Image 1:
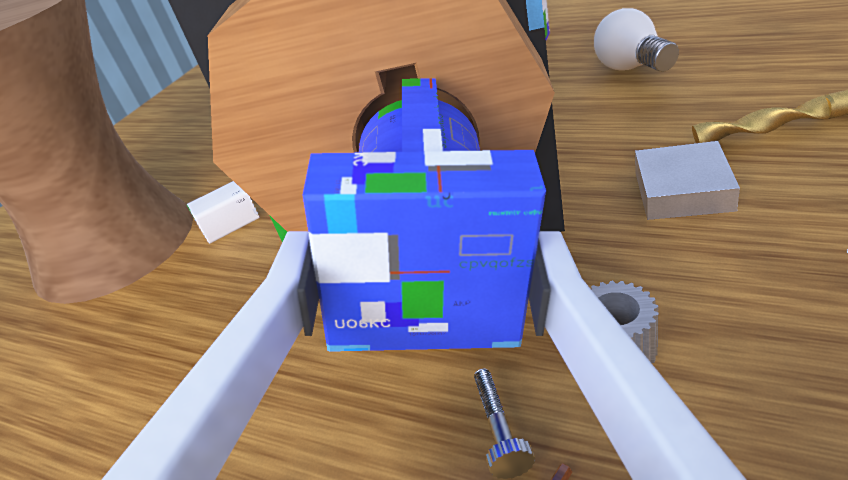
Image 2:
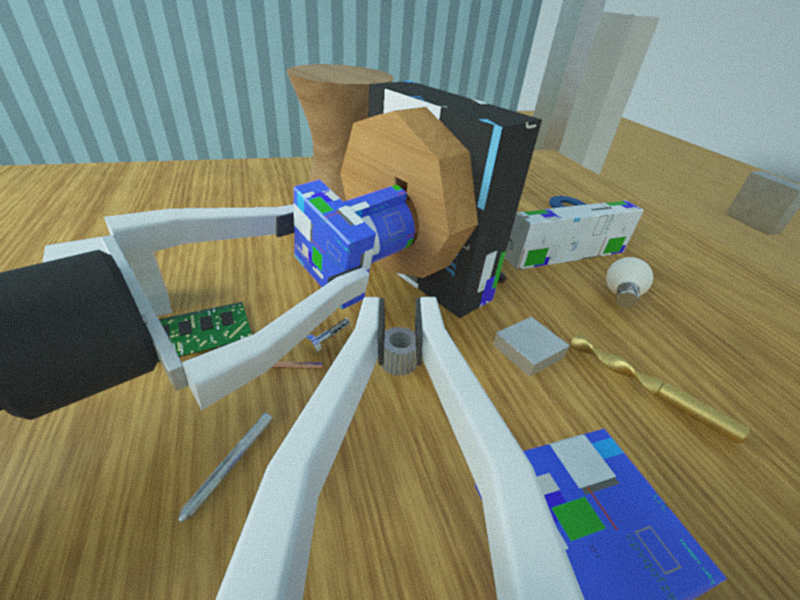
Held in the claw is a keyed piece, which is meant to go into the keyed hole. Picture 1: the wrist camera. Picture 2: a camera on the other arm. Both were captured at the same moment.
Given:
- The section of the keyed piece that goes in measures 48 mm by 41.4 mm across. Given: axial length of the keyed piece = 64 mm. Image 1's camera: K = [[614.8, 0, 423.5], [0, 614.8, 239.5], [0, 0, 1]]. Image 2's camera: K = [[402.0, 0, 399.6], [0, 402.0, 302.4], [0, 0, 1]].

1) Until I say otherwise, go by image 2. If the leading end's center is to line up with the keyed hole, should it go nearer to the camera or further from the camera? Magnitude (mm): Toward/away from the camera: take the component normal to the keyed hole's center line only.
further, 0.1 mm

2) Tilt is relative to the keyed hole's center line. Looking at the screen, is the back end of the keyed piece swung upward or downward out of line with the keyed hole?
downward

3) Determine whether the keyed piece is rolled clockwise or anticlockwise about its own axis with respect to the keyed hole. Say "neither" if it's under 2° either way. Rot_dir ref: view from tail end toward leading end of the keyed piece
clockwise

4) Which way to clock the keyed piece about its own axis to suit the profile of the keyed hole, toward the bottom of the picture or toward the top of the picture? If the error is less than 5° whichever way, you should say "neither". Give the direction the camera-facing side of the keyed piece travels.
up
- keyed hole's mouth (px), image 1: (415, 144)
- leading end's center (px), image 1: (419, 151)
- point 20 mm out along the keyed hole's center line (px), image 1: (415, 175)
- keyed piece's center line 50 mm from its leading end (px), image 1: (423, 247)
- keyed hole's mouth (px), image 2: (397, 218)
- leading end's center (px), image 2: (394, 221)
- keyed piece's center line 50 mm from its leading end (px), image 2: (336, 243)
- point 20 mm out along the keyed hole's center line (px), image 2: (376, 225)
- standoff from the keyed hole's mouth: 3.8 mm
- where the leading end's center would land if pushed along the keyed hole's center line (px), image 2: (398, 220)
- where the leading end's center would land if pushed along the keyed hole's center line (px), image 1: (419, 146)
